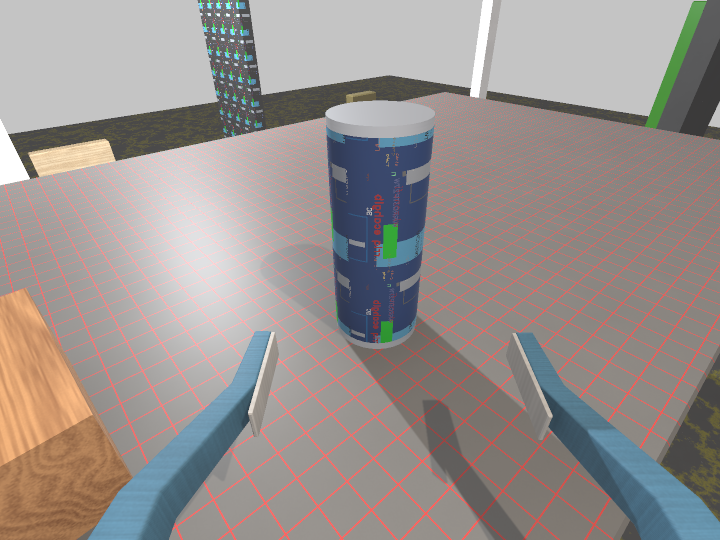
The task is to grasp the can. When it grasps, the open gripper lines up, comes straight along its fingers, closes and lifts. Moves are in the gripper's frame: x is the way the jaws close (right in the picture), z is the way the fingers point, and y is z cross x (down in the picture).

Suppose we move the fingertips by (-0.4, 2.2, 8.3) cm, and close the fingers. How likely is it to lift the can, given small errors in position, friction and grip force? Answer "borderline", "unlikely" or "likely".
likely

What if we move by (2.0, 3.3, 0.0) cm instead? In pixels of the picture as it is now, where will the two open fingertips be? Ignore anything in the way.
(331, 397) and (539, 398)

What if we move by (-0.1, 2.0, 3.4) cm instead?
(292, 322) and (477, 323)

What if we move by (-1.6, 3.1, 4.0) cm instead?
(269, 331) and (443, 332)
